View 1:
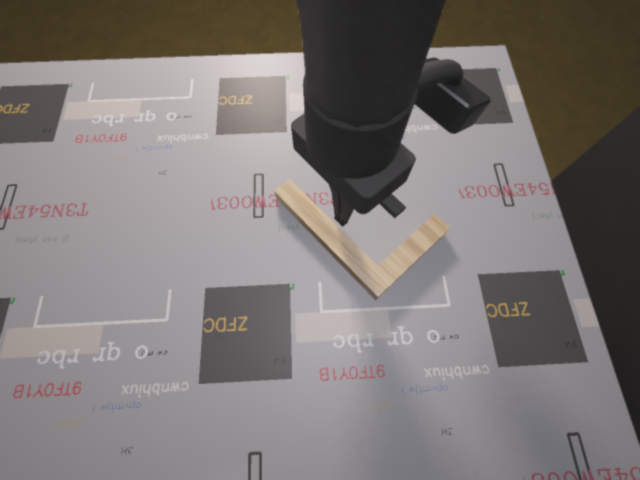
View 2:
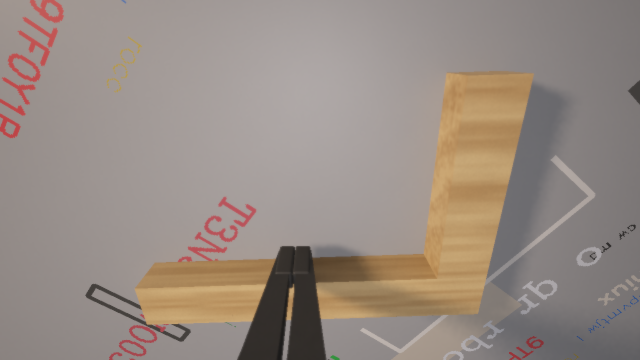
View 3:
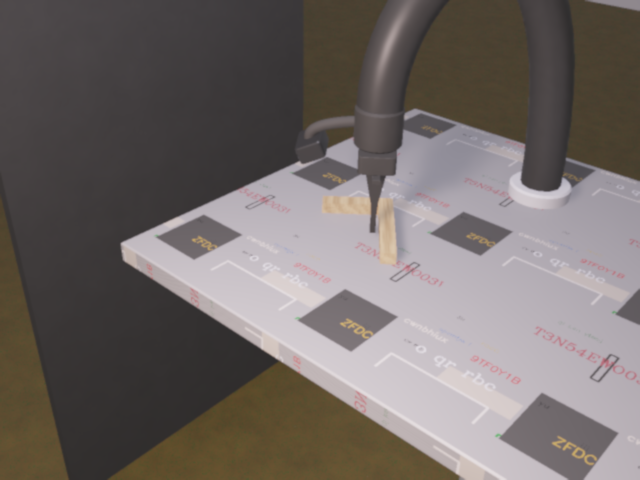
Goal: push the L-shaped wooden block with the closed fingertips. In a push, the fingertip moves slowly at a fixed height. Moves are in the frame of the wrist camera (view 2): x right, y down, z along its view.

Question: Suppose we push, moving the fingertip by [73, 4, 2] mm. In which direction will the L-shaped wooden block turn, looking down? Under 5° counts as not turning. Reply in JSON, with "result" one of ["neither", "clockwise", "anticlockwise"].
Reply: {"result": "neither"}

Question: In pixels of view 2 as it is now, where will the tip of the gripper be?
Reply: [463, 260]

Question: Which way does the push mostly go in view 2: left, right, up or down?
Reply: right

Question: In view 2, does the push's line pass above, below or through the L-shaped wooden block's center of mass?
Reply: Through it

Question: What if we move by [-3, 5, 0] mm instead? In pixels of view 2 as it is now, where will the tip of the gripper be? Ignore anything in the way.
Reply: [288, 264]
